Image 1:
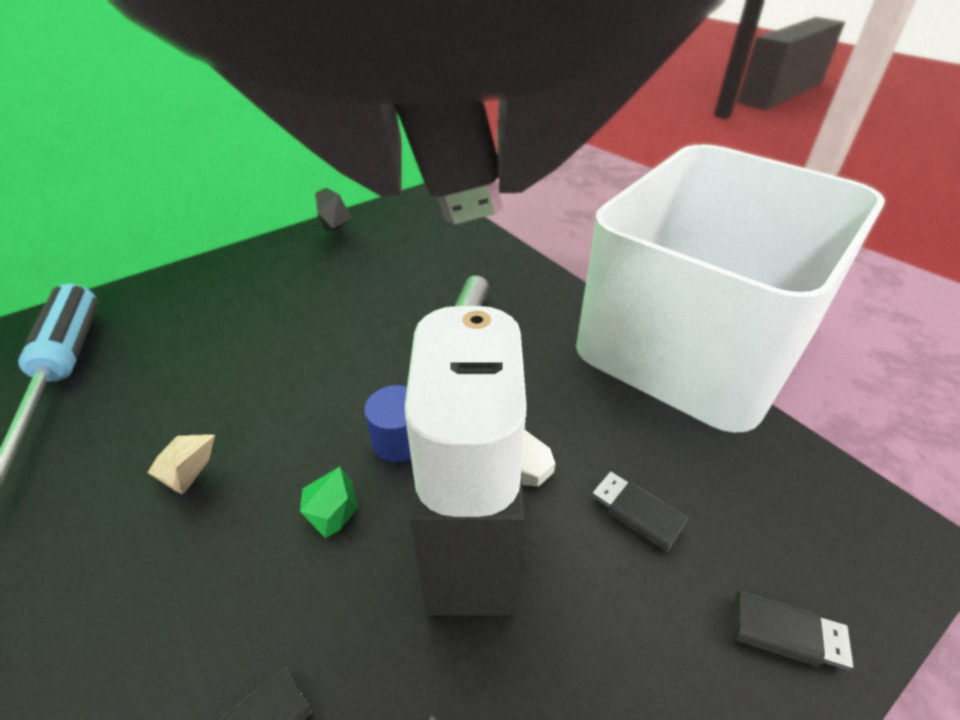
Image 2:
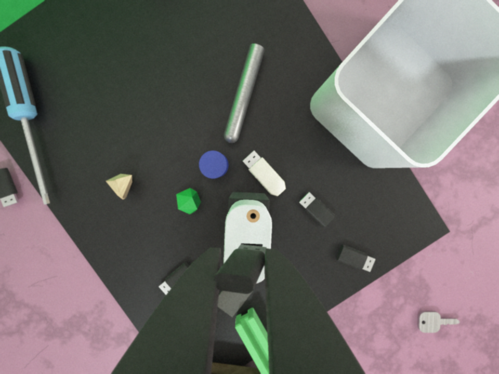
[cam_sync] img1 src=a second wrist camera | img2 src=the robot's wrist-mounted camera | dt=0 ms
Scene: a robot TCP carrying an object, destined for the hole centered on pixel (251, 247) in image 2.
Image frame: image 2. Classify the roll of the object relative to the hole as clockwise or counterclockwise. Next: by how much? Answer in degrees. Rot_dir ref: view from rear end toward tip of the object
Counterclockwise, 2 deg
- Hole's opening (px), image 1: (476, 368)
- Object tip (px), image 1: (474, 214)
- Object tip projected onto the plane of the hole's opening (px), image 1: (475, 344)
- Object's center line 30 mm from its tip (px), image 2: (237, 277)
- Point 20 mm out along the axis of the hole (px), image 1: (475, 310)
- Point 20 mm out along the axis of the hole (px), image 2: (252, 256)
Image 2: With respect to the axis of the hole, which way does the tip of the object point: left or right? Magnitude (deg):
Right, 15 deg
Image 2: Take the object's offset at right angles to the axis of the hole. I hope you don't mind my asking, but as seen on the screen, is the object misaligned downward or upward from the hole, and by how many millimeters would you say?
Upward, 9.9 mm
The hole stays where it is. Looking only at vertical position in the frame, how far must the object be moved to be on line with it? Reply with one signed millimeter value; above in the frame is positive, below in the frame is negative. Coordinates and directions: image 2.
-9.9 mm
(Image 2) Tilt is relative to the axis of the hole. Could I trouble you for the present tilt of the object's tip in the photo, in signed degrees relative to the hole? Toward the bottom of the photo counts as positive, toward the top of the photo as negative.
-7°
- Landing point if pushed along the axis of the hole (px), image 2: (252, 232)
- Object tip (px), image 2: (253, 249)
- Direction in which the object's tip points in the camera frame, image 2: [0.25, -0.18, 0.95]
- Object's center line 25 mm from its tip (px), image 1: (442, 113)
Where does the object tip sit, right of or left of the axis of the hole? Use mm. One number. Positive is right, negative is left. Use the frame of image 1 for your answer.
-0.1
